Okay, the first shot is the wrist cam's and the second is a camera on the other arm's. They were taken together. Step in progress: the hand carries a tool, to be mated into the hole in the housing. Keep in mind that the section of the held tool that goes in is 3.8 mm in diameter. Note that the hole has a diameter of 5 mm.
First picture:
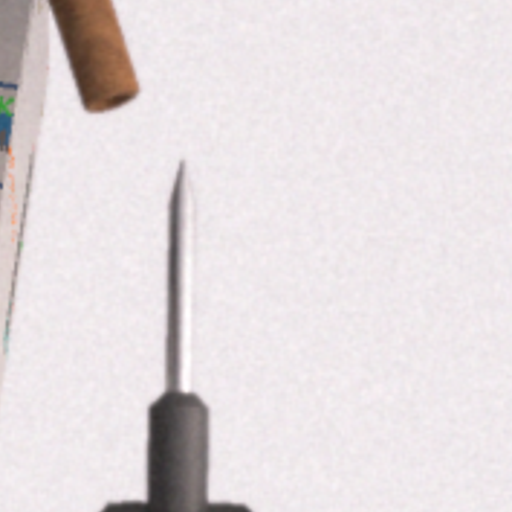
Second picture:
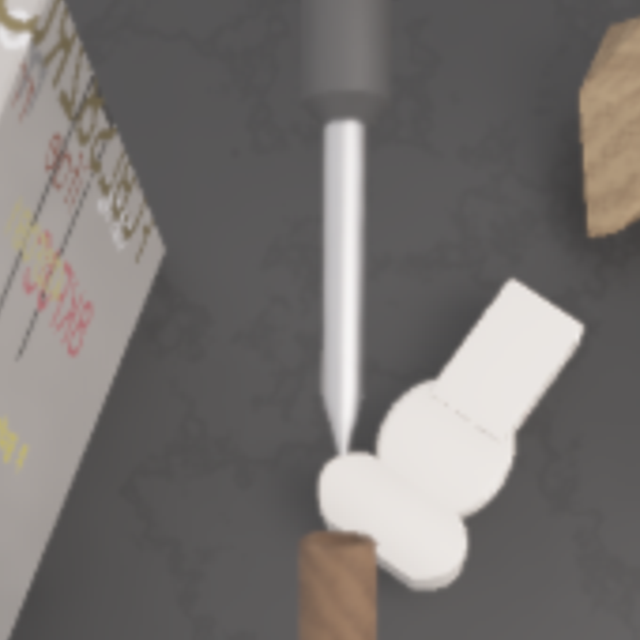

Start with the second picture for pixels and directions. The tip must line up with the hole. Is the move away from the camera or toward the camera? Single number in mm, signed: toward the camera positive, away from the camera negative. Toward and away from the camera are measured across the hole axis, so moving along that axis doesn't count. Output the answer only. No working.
-6.4

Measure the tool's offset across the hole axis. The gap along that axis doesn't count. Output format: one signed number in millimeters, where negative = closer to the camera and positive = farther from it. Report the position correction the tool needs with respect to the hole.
6.4

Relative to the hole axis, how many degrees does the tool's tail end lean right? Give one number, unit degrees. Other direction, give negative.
0.1

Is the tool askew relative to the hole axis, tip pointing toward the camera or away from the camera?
Toward

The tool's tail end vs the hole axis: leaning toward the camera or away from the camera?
Away

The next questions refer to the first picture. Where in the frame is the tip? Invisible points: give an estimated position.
(183, 158)

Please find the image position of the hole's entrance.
(112, 102)

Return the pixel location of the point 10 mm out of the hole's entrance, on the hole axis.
(137, 178)

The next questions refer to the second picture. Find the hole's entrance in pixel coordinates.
(338, 538)

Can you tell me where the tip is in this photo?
(342, 455)

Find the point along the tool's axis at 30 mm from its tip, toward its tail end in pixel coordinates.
(344, 124)

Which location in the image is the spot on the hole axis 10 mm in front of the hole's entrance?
(338, 437)

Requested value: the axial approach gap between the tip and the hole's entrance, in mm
9.6 mm

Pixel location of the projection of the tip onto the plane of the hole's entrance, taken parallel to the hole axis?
(341, 555)

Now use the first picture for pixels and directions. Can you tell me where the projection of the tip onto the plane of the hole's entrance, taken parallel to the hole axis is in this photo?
(159, 85)
